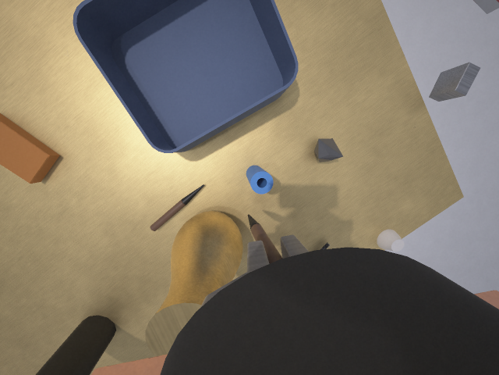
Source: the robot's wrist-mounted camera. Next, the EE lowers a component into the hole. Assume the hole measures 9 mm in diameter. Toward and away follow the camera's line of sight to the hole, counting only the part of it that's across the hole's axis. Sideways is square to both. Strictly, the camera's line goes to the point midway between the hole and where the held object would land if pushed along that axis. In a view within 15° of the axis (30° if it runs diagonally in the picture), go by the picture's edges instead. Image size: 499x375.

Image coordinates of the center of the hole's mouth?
(261, 182)
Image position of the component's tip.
(248, 215)
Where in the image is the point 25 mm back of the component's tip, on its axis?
(254, 225)
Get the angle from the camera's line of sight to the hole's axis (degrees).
14
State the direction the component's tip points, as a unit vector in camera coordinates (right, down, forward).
[-0.19, -0.21, 0.96]
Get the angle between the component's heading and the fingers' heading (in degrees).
6
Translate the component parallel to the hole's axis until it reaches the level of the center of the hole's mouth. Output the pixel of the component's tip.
(248, 214)
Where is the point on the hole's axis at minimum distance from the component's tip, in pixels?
(262, 183)
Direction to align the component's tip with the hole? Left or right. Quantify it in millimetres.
22.4 mm right
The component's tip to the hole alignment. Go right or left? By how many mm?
22.4 mm right
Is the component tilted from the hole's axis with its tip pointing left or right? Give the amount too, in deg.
6° left
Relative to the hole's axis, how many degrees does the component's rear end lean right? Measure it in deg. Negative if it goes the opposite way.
+6
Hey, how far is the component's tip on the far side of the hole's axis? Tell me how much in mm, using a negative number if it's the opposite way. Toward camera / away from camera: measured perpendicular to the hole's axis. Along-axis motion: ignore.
+22.7
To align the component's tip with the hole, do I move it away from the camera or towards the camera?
towards
